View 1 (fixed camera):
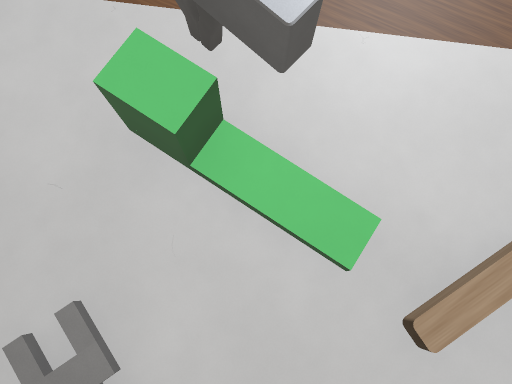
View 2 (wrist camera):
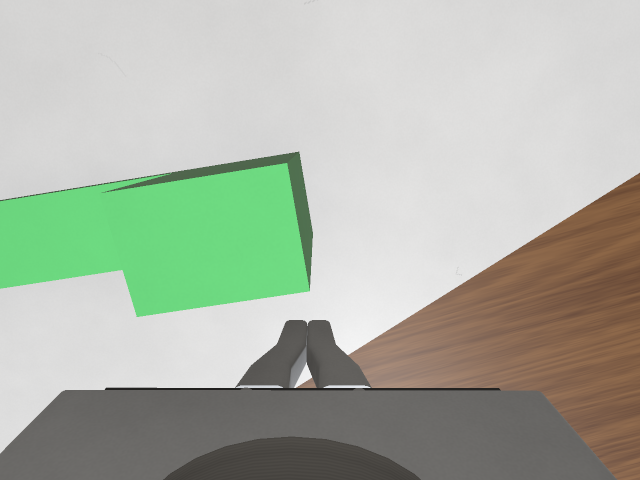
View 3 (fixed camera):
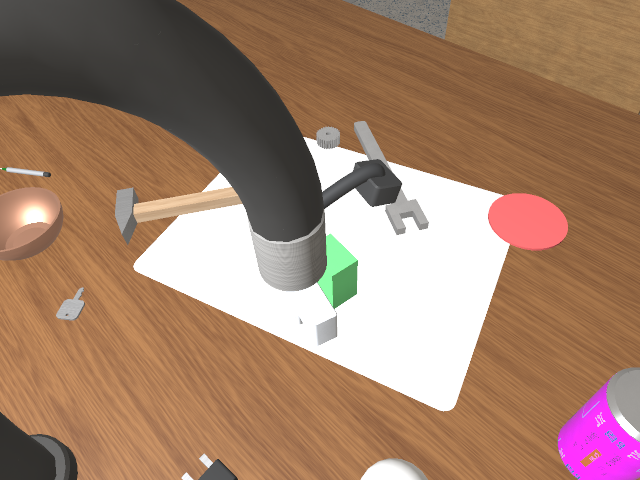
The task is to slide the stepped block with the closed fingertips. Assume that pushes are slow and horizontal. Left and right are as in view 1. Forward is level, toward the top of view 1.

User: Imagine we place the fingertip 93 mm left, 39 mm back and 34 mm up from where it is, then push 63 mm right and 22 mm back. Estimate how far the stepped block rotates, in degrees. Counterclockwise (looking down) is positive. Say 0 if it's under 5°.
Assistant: 0
